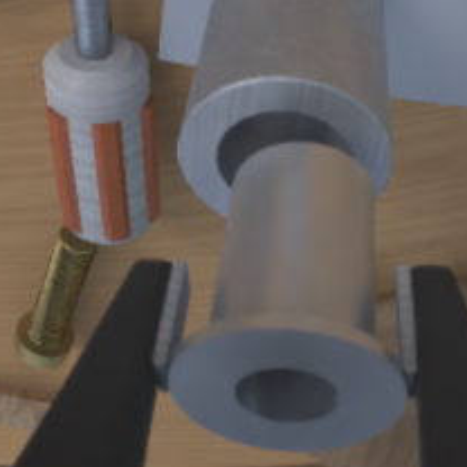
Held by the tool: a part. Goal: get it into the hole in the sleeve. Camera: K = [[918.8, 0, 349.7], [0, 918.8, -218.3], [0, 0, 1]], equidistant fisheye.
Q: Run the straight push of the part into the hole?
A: No. Shift the part 3.0 mm left. Then slide it straight in.

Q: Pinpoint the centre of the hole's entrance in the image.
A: (284, 162)

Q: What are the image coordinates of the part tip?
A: (303, 194)

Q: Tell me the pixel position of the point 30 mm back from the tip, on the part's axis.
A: (289, 370)

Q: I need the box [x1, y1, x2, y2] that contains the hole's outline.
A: [216, 110, 353, 210]

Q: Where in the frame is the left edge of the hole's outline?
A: (216, 156)

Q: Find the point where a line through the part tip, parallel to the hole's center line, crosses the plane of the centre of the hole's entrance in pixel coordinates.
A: (305, 162)

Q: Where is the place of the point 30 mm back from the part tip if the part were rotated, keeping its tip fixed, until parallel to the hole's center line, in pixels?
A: (293, 371)
